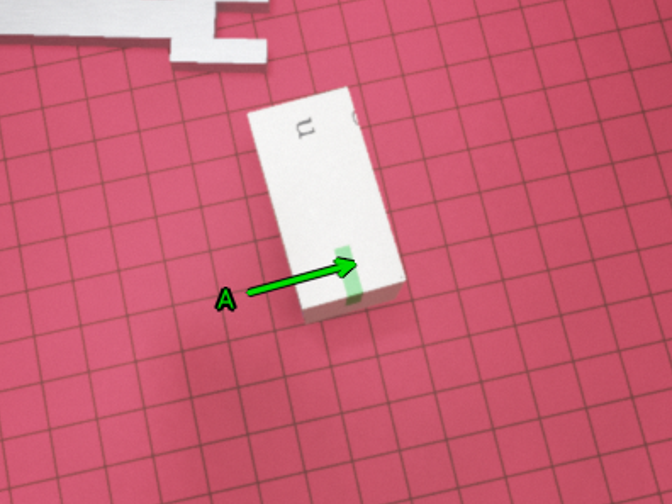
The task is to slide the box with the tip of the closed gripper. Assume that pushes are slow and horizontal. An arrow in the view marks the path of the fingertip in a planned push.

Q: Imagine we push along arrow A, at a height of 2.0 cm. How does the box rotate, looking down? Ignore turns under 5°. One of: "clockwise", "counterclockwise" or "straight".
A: counterclockwise
